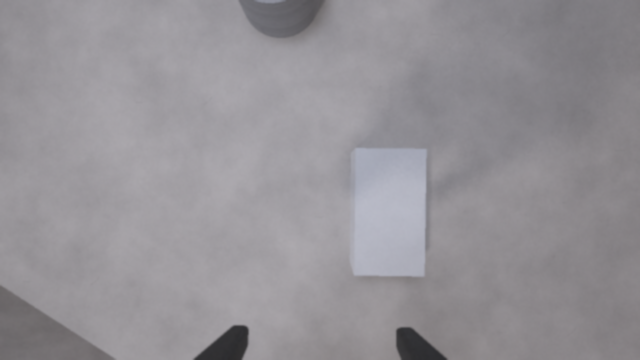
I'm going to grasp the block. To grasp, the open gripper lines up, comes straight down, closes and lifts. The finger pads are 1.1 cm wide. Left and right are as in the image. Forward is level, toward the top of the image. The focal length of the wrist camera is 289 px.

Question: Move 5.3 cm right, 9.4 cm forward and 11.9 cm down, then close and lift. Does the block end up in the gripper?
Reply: No

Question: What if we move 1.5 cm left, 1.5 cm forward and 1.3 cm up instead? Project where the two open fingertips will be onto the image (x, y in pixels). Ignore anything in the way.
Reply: (200, 315) and (364, 317)

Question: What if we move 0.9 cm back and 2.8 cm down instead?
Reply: (263, 323) and (381, 324)

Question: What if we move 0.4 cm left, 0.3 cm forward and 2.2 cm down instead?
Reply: (252, 305) and (376, 306)

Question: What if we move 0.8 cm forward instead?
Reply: (248, 317) and (395, 318)
